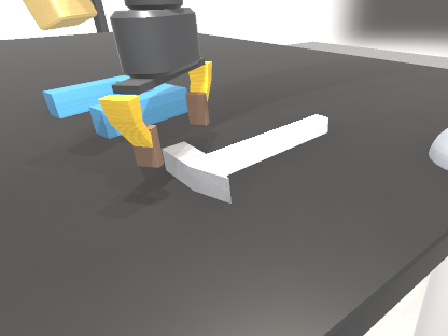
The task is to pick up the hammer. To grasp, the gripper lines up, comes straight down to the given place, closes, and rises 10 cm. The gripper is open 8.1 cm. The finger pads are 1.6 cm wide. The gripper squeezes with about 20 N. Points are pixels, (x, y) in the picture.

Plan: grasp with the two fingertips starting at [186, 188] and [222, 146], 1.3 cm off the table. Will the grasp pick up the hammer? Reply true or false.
true
